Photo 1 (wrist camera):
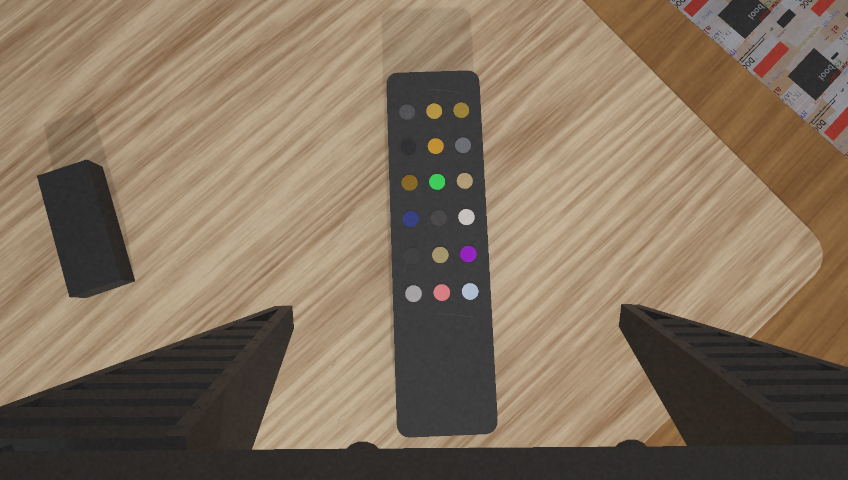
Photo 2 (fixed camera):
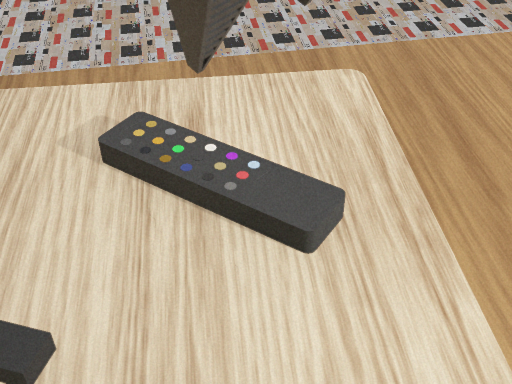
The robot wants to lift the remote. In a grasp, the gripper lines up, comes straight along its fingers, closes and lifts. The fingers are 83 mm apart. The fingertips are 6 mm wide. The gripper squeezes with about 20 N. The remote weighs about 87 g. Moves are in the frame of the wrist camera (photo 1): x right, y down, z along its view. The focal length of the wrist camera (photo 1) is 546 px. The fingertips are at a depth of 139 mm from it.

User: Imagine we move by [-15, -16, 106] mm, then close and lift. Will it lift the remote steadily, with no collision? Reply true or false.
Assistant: true

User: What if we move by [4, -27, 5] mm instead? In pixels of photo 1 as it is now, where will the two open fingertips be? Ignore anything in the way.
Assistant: [313, 210] and [629, 210]

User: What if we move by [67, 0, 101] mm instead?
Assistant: [501, 284] and [690, 283]

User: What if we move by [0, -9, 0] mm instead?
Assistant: [294, 282] and [620, 280]

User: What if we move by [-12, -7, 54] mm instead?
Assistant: [295, 274] and [530, 273]

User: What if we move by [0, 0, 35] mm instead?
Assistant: [319, 301] and [580, 300]

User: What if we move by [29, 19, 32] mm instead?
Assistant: [411, 363] and [676, 362]

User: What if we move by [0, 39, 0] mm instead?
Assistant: [292, 471] and [620, 469]
